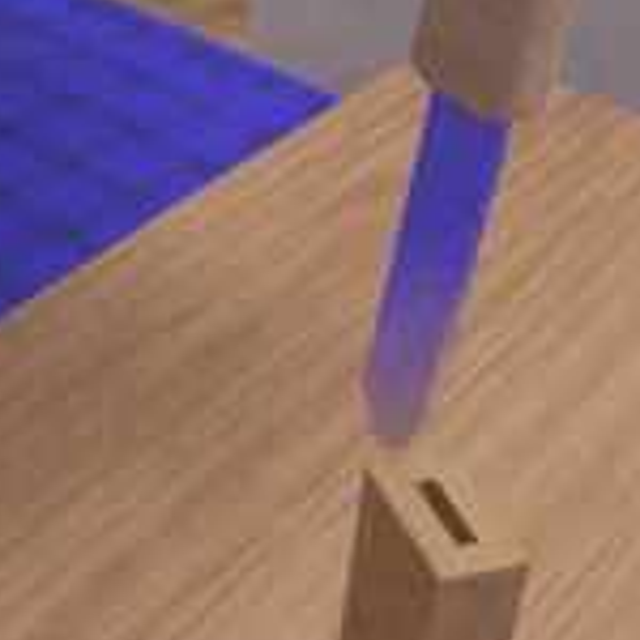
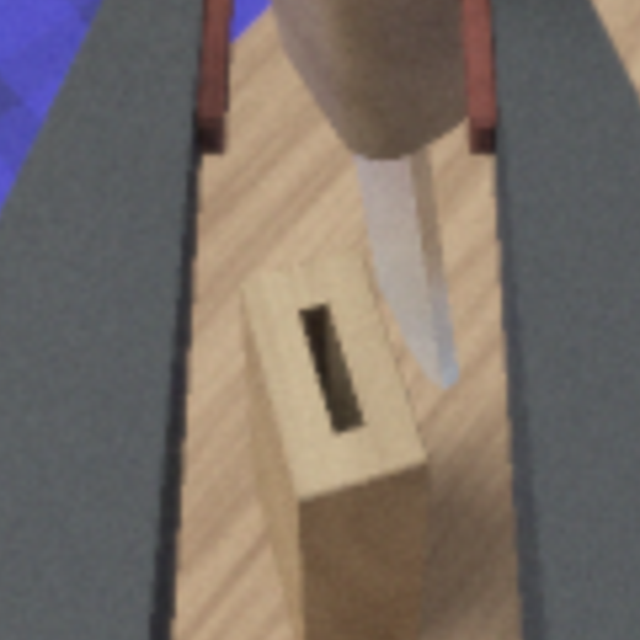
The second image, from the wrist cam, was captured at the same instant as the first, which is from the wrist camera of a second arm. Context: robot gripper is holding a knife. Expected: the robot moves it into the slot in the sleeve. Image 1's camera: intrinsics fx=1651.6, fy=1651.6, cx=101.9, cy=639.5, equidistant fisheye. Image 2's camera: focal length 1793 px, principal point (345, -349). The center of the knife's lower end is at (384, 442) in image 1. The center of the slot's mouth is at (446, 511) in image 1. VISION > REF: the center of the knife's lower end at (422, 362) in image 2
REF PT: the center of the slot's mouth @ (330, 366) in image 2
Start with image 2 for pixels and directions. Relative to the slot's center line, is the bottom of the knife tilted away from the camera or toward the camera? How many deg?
Away, 2 degrees
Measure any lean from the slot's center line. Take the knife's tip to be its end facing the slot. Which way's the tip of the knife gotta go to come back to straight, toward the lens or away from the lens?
Toward
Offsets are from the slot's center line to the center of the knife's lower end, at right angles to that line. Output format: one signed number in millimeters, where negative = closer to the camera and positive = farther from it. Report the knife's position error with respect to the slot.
-4.2
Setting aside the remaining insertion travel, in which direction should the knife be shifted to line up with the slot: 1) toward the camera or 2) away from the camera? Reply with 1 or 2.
2
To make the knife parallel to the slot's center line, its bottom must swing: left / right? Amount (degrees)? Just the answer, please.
Left, 6 degrees
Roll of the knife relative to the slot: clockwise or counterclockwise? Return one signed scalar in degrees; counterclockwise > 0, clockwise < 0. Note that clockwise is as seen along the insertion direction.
12
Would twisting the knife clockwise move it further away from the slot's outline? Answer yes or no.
No
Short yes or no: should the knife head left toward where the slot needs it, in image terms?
Yes
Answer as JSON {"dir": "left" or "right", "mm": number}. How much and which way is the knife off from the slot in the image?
{"dir": "right", "mm": 10.9}
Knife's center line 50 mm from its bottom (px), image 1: (458, 159)
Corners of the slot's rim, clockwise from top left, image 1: (414, 482), (435, 478), (479, 542), (457, 546)
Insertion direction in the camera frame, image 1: [-0.01, 0.71, 0.71]
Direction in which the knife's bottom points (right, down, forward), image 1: [-0.11, 0.72, 0.68]
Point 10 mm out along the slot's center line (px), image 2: (330, 326)
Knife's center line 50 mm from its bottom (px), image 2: (385, 131)
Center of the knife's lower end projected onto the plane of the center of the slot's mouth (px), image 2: (420, 403)
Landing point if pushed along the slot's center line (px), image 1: (376, 492)
